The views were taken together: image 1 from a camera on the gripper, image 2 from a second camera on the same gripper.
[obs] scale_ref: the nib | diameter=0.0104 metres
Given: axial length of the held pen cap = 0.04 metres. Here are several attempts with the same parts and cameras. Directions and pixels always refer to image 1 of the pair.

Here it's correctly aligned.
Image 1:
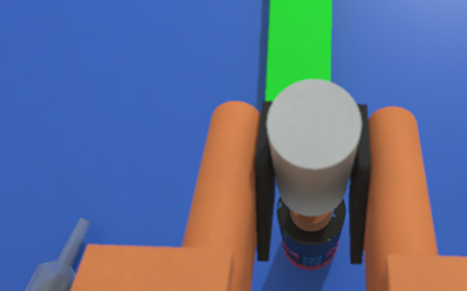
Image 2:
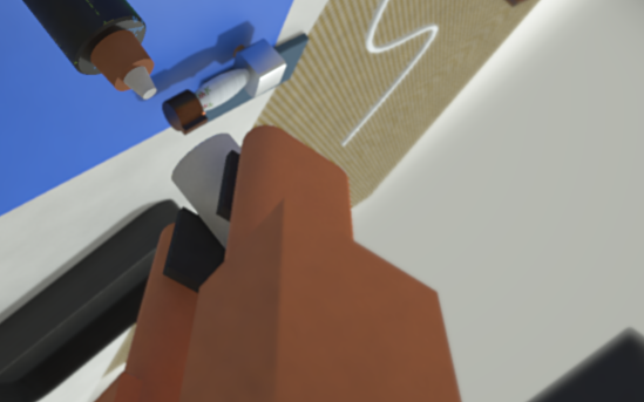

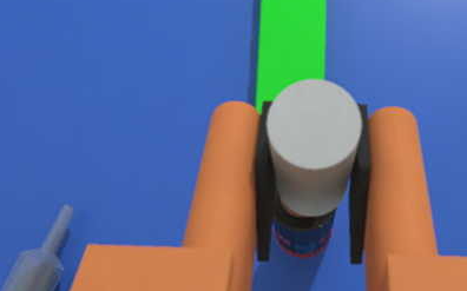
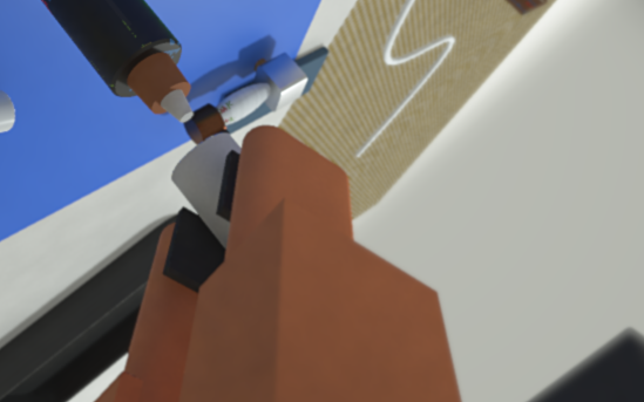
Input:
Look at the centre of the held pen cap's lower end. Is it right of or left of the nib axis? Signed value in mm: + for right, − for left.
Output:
2
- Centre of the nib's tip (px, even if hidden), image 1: [301, 183]
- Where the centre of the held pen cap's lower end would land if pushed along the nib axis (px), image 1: [312, 190]
